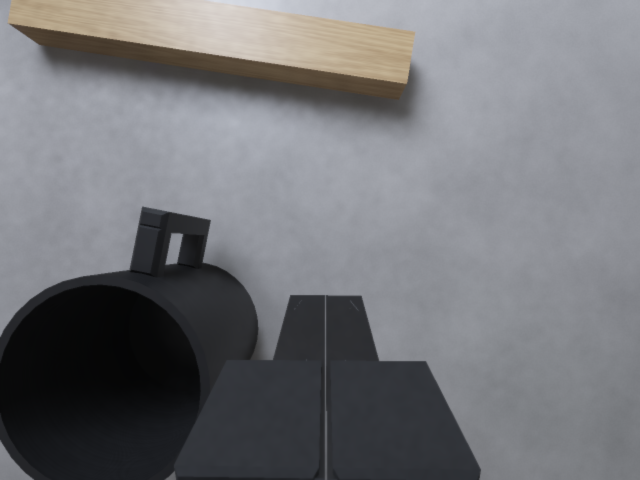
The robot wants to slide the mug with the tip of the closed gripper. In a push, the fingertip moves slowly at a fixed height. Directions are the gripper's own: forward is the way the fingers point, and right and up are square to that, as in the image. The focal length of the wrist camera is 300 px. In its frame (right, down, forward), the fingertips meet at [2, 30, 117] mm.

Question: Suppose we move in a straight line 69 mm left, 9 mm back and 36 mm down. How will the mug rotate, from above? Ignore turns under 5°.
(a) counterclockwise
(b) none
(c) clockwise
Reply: c

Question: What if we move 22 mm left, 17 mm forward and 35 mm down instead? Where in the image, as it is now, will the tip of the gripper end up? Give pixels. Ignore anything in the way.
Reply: [279, 365]

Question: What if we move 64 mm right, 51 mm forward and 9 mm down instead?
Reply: [441, 286]

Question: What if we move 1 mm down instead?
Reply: [325, 319]

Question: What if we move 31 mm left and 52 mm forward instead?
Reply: [269, 270]

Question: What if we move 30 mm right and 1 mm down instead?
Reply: [403, 320]

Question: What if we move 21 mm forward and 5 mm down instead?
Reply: [325, 304]

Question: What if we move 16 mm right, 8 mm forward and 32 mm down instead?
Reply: [362, 373]

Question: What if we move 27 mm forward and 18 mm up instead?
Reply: [325, 253]
